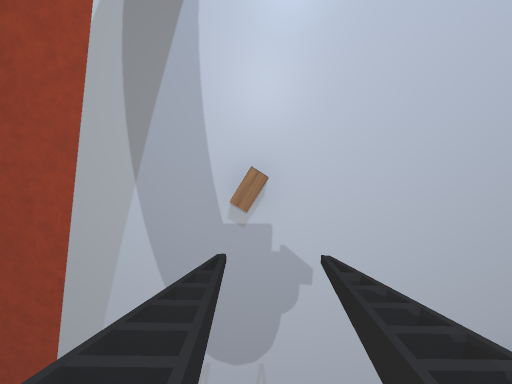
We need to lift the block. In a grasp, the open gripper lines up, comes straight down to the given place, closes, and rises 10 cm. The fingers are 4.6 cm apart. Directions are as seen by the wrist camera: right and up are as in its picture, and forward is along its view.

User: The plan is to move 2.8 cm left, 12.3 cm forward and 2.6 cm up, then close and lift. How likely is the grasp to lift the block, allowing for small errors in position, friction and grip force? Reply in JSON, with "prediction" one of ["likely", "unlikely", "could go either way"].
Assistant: {"prediction": "could go either way"}

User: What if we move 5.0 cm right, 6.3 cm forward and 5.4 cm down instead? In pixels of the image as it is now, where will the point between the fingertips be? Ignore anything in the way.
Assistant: (332, 304)

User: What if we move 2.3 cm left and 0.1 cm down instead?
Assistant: (225, 260)

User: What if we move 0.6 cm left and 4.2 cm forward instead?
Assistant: (259, 239)

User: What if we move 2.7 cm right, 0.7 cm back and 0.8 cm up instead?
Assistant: (334, 246)
